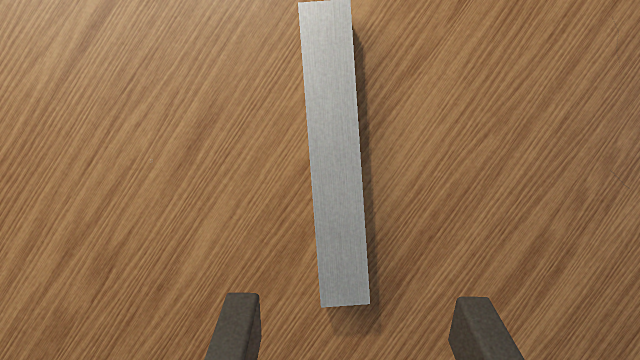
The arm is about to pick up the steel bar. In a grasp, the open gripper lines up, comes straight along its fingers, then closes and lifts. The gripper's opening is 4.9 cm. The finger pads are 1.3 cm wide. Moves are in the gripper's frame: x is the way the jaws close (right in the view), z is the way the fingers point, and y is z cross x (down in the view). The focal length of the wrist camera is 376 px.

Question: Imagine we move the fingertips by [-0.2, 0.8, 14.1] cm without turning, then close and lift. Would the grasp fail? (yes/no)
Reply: no

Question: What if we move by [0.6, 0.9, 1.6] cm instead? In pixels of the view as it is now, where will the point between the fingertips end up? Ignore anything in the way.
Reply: [370, 301]

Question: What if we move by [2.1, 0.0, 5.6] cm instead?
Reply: [396, 212]
